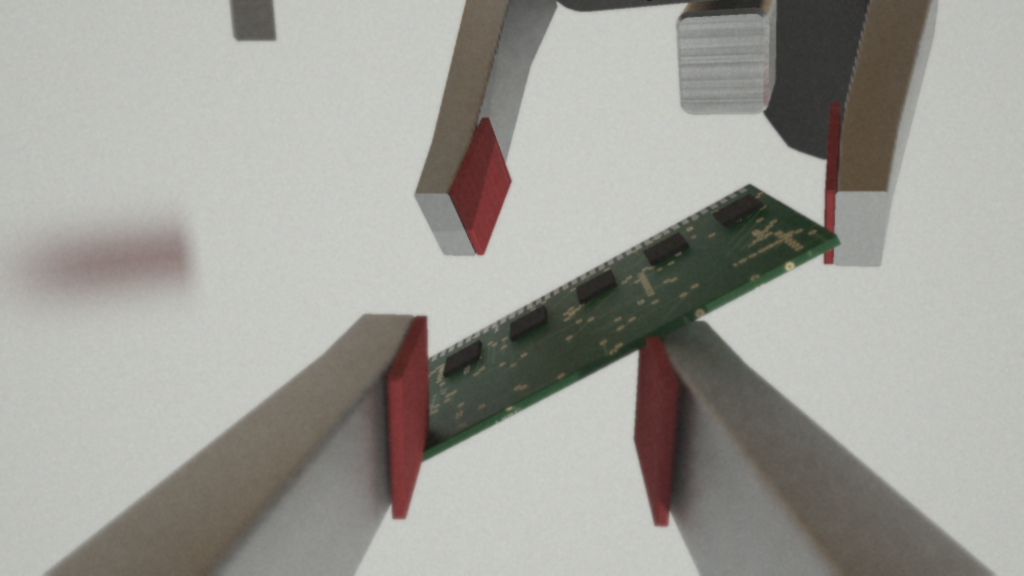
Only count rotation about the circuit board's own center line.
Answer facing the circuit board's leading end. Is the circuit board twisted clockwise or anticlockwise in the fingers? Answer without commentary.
clockwise
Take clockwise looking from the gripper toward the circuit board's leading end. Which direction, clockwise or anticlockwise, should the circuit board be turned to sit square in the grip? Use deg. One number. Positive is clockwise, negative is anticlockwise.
31
